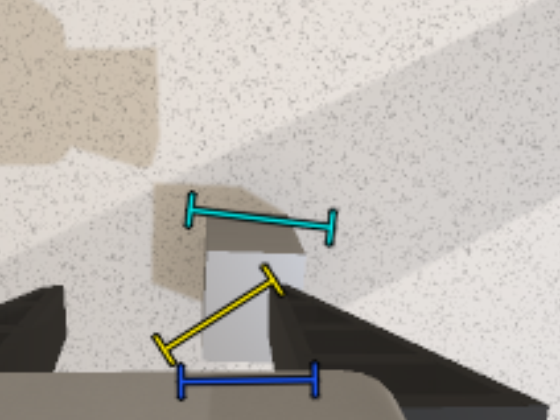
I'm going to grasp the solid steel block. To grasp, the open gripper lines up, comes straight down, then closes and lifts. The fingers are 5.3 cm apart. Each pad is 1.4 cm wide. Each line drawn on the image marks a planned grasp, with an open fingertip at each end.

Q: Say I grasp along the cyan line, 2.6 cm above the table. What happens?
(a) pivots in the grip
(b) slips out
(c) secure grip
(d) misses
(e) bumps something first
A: c
